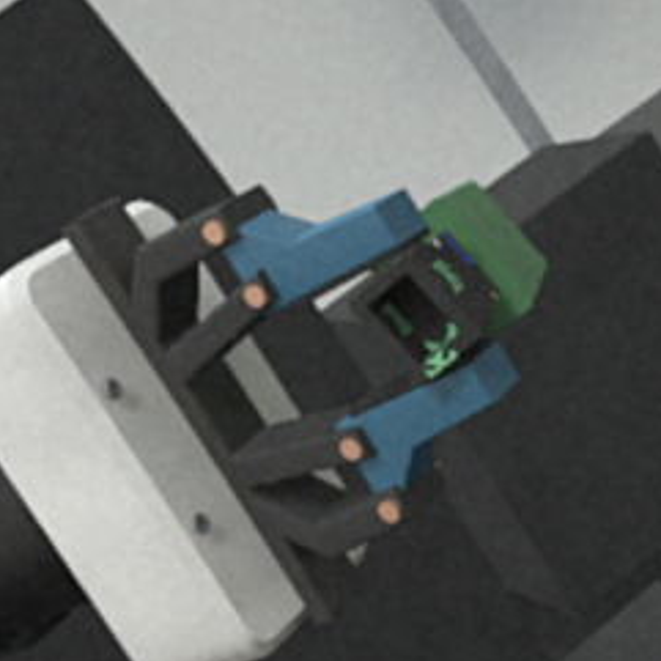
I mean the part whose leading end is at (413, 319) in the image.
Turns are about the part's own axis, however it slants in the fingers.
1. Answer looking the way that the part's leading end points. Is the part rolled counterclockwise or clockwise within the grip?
clockwise
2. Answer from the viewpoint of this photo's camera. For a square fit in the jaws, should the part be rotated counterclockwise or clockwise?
clockwise
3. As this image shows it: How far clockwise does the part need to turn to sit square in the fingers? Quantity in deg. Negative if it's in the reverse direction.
11
